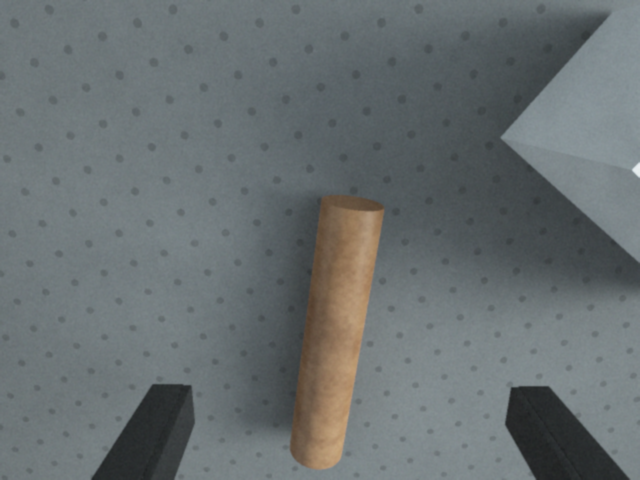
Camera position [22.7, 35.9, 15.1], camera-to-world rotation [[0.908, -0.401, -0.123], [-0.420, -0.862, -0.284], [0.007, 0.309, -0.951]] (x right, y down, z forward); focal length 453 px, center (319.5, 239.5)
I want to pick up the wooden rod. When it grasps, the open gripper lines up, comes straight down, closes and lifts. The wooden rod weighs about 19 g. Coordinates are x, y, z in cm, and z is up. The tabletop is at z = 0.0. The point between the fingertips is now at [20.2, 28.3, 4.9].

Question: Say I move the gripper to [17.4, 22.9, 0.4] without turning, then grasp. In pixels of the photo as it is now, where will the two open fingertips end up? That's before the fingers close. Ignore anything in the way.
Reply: [228, 457] and [436, 458]

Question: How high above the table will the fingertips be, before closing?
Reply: 0.4 cm

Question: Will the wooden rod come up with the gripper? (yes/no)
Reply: no

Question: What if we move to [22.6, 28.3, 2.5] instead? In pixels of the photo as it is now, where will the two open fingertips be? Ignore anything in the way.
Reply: [282, 325] and [551, 327]

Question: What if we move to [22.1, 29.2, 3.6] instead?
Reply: [246, 325] and [540, 327]

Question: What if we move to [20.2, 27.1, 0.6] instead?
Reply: [241, 351] and [470, 352]

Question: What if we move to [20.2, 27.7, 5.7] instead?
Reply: [197, 442] and [526, 443]

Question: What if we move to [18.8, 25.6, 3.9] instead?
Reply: [207, 464] and [476, 465]

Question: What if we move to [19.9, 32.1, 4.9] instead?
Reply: [103, 289] and [446, 292]

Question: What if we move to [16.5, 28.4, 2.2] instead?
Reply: [117, 386] and [368, 387]

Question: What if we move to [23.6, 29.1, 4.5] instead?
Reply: [296, 324] and [613, 326]
